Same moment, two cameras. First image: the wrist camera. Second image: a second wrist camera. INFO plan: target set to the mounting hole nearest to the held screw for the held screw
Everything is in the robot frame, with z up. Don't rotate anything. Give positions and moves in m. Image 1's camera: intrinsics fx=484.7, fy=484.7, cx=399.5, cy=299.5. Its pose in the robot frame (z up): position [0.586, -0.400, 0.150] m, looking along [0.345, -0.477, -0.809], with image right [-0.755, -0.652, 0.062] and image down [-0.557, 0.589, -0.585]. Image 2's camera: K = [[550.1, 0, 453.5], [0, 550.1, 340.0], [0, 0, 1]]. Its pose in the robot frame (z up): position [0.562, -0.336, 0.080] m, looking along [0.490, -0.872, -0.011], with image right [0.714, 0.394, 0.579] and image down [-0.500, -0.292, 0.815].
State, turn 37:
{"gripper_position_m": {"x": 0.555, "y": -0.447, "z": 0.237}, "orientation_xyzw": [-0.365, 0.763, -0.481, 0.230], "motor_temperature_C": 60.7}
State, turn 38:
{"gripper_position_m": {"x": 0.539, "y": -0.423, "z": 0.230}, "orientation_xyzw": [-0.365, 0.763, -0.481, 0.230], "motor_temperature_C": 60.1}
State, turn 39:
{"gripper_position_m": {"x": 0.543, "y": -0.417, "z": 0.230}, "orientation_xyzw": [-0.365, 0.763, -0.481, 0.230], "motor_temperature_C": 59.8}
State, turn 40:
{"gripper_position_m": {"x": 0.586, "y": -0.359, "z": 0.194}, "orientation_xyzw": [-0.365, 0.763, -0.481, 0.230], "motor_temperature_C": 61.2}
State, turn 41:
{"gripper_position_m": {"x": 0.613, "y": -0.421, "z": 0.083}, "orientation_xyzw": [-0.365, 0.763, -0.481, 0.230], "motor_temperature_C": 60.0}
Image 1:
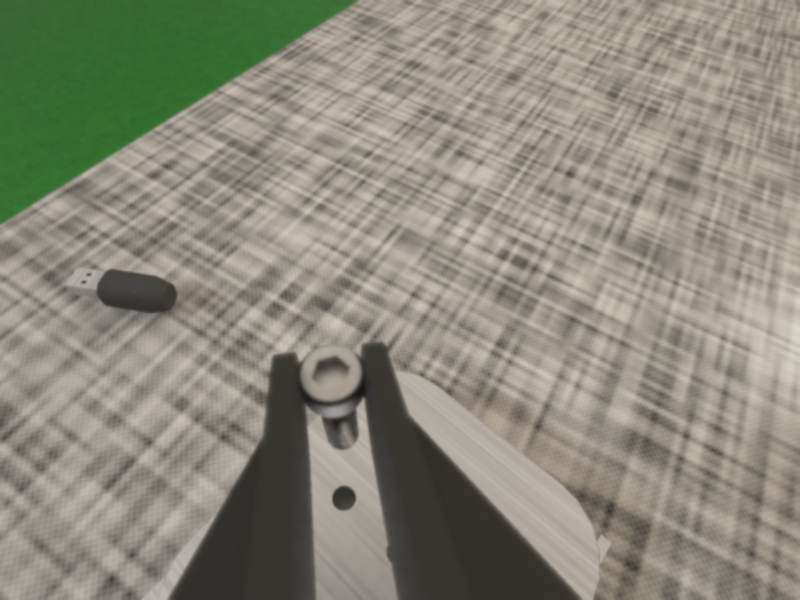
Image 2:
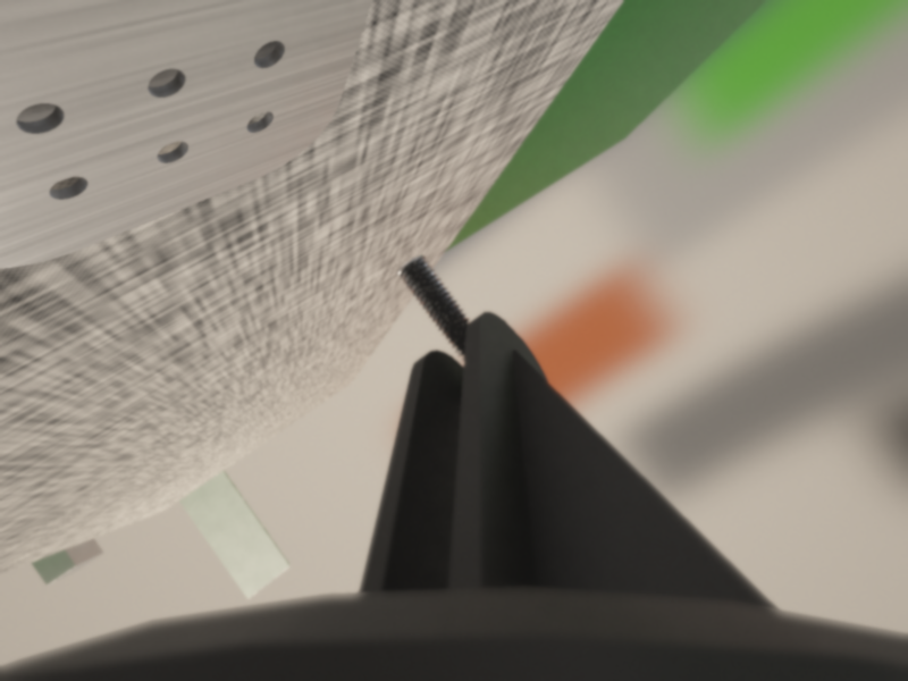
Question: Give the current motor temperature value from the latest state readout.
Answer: 60.0 C
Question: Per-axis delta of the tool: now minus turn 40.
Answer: {"x": 0.027, "y": -0.062, "z": -0.111}
